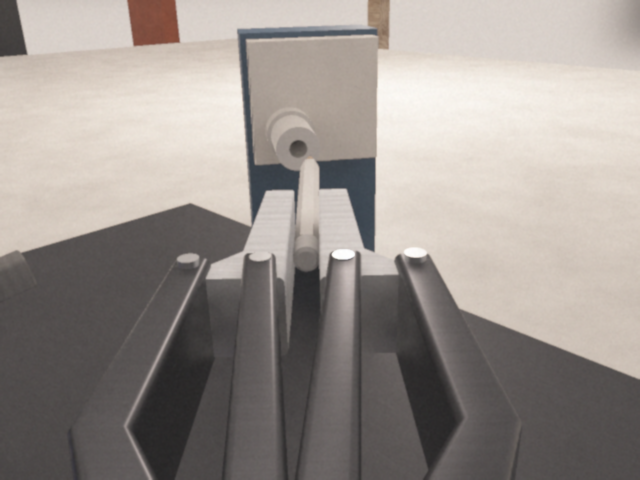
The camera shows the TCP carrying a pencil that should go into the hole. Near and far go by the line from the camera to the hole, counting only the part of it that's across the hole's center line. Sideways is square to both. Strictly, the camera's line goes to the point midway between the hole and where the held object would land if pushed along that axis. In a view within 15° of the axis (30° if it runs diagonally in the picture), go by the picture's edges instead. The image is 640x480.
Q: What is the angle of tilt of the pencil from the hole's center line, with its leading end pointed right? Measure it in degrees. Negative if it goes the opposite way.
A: 7.8
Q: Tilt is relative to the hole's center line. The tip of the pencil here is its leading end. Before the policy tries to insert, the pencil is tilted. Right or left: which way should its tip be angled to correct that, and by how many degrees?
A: Left, 7.8 degrees
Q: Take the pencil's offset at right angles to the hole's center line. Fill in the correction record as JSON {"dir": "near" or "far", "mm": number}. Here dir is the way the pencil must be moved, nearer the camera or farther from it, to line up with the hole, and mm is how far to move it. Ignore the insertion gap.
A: {"dir": "near", "mm": 2.6}
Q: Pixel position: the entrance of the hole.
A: (298,149)
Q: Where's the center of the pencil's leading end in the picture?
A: (310,156)
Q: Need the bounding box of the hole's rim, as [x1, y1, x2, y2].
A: [289, 140, 307, 157]
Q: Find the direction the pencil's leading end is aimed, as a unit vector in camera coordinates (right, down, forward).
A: [-0.01, -0.39, 0.92]
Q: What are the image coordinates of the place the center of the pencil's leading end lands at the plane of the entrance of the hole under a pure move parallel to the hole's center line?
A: (307,150)
